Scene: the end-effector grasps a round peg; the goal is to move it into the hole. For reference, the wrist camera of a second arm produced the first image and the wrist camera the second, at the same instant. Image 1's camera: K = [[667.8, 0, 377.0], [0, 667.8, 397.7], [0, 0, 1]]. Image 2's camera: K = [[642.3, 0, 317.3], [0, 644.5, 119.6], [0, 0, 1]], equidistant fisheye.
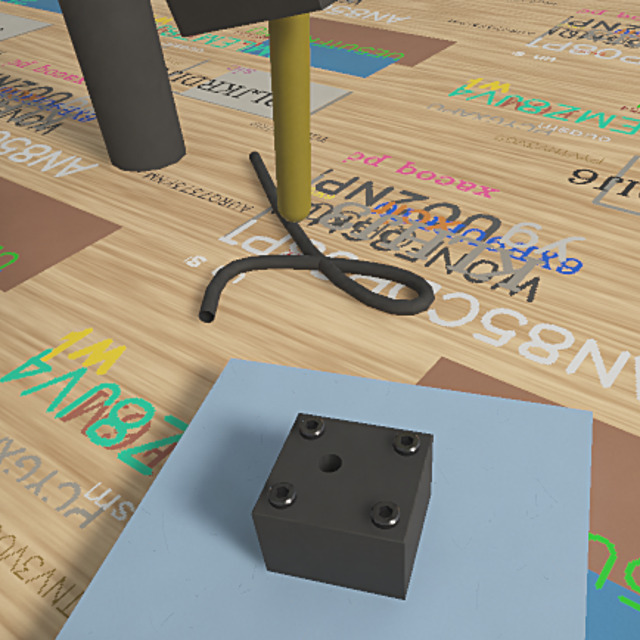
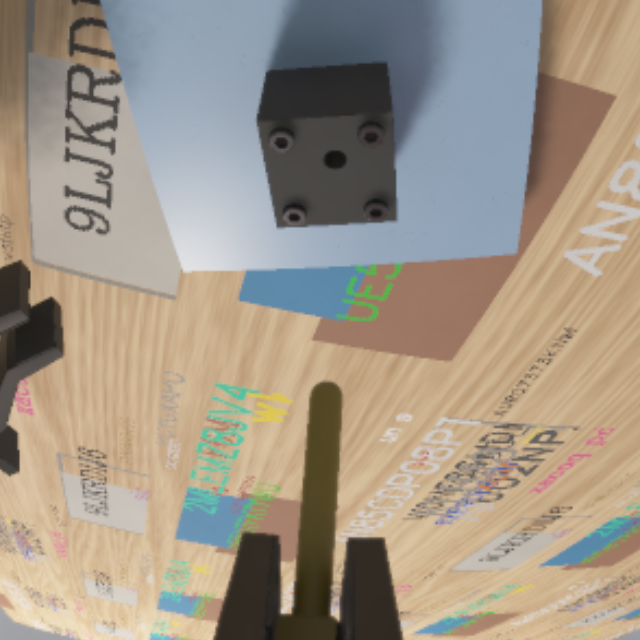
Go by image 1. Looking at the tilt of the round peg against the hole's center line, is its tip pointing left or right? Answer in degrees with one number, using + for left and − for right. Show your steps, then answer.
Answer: Tip at (294, 219)
30 mm back along its center line: (289, 28)
If it were straight, that would be at (268, 23)
The difference has a component of 19.3 px right
At about 7.32 px/mm, that's 19.3 / 7.32 = 2.6 mm
Its rear end leans asin(2.6 / 30) = 5° that way, so its tip points left
So: 5

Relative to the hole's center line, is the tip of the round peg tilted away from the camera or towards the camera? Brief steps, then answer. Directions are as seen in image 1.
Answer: If it were straight, the round peg would be seen about 61° from end-on
It's seen about 57° from end-on
Its rear end leans 61 - 57 = 4° towards the camera, so its tip points away from the camera
So: away

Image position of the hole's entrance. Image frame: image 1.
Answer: (329, 463)

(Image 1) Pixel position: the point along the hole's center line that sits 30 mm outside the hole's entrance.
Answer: (317, 367)

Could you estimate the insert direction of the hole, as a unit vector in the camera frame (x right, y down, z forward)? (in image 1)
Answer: [0.03, 0.72, 0.70]

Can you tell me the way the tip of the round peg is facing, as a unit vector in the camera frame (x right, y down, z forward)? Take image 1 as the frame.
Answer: [-0.07, 0.67, 0.74]

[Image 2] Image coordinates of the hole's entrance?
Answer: (335, 159)

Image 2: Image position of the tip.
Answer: (327, 382)

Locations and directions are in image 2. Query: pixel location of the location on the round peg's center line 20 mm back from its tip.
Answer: (319, 492)

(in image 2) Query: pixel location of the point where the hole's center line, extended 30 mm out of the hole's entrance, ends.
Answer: (333, 247)

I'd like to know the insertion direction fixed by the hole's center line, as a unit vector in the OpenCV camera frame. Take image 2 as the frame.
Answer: [0.03, -0.56, 0.83]

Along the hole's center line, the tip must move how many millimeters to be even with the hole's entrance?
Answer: 63.8 mm

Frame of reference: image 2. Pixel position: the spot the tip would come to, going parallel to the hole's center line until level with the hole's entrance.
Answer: (333, 157)

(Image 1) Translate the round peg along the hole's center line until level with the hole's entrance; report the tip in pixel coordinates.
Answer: (326, 463)

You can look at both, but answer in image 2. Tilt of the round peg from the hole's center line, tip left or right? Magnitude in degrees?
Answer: 2° right

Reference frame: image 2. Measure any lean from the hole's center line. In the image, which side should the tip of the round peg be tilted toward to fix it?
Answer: Left
